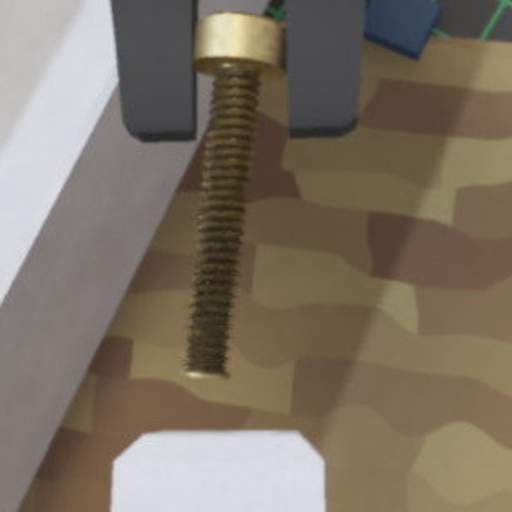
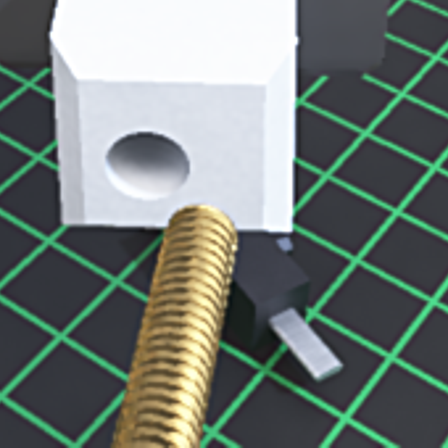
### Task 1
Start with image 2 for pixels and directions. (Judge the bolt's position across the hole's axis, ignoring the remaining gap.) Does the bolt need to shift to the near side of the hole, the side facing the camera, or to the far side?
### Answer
near
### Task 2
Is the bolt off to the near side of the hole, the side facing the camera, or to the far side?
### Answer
far
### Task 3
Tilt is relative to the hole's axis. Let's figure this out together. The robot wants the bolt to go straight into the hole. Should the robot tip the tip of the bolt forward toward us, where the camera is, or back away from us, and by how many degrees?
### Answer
Forward toward us, 3 degrees.
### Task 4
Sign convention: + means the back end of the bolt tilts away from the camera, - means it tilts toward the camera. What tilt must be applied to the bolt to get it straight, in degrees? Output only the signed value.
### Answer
+3
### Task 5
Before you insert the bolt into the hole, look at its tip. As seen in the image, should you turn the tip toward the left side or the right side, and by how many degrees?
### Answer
The left side, 6 degrees
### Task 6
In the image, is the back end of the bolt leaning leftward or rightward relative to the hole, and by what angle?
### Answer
Leftward, 6°
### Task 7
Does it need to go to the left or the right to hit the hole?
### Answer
left
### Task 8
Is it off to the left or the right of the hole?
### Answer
right
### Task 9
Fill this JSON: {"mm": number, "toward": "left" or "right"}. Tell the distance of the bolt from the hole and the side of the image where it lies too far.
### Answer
{"mm": 4, "toward": "right"}
